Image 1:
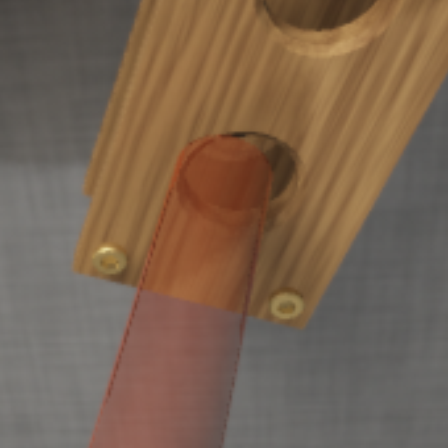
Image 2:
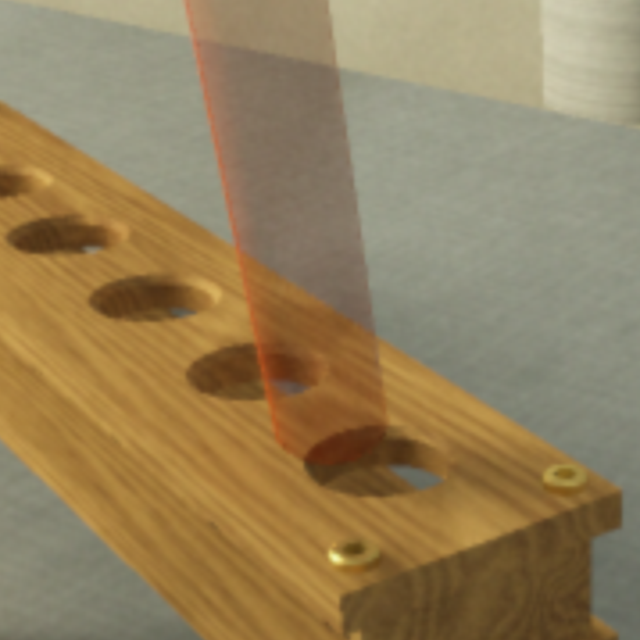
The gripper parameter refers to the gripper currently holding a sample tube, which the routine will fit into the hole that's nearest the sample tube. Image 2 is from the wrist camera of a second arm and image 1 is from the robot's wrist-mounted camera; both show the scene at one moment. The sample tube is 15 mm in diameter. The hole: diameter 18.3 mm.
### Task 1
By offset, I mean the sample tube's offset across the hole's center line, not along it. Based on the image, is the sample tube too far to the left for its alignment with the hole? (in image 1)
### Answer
Yes
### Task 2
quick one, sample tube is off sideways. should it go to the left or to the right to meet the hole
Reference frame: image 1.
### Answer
to the right
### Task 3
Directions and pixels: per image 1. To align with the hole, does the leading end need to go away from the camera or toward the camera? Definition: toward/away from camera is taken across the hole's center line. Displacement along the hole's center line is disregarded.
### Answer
away
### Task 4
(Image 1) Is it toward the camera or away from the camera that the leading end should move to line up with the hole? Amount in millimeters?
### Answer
6 mm away
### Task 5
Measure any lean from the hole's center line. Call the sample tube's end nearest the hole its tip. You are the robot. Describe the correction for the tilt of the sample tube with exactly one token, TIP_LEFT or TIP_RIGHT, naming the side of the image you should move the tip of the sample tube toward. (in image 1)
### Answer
TIP_LEFT
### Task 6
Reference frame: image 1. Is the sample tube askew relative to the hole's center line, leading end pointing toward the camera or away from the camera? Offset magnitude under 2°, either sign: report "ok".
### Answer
toward
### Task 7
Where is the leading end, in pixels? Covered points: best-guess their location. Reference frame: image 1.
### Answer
[224, 169]
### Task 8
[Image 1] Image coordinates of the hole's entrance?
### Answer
[241, 186]
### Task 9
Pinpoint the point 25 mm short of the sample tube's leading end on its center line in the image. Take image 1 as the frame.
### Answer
[196, 283]
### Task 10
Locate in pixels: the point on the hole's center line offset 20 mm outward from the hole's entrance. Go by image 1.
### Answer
[249, 264]
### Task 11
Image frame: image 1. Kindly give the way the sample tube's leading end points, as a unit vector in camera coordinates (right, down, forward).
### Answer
[0.28, -0.65, 0.70]
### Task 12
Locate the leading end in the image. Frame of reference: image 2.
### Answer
[332, 432]
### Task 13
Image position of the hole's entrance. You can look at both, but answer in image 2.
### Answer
[382, 459]
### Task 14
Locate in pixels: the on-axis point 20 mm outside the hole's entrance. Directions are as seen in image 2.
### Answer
[373, 323]
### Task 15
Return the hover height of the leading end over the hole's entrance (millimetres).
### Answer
4
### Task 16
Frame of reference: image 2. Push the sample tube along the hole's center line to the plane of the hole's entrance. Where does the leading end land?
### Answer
[335, 456]
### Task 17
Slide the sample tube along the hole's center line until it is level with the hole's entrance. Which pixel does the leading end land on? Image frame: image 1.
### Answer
[223, 156]
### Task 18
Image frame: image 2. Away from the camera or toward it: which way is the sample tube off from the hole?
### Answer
away
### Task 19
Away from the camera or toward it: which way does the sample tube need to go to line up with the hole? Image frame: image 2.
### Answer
toward
